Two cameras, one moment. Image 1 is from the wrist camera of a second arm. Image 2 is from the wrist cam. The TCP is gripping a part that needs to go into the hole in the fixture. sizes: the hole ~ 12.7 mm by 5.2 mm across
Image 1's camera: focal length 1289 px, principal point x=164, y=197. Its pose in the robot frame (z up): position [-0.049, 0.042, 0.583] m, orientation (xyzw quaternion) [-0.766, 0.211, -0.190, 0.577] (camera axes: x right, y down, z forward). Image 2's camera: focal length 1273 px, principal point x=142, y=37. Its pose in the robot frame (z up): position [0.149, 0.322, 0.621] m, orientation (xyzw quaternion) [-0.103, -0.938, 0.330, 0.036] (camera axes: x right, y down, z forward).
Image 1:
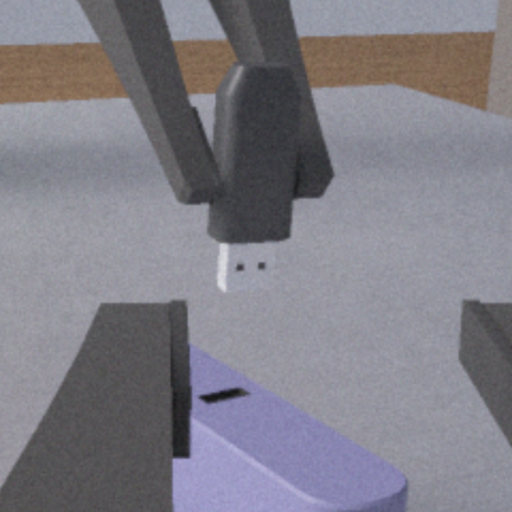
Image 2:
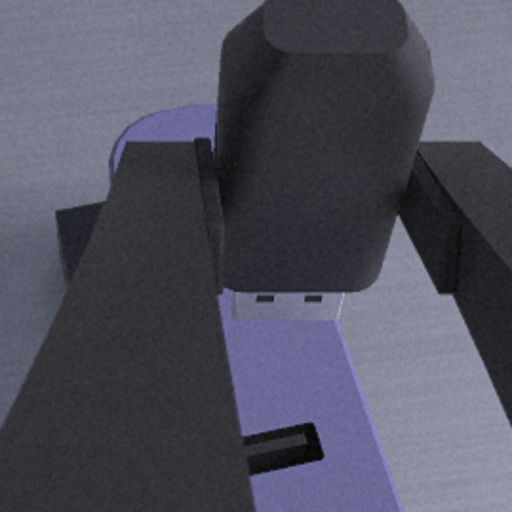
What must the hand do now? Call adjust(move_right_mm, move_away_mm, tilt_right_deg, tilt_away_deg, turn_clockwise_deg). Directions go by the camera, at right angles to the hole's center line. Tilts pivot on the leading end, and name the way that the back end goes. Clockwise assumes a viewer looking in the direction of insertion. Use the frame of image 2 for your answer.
adjust(2.2, -5.8, 0, 0, -12)
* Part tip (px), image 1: x=245, y=287
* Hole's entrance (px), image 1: x=224, y=395
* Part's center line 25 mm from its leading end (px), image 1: x=252, y=180
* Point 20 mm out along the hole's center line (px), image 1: x=229, y=315
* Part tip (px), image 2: x=283, y=303
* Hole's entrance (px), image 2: x=272, y=450
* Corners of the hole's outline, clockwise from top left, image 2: x=219, y=441, x=313, y=421, x=325, y=459, x=230, y=480
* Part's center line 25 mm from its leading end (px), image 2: x=304, y=186
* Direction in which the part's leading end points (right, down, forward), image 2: [0.00, 0.63, 0.78]
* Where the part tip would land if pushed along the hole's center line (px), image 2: x=264, y=404
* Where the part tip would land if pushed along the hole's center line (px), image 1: x=237, y=405
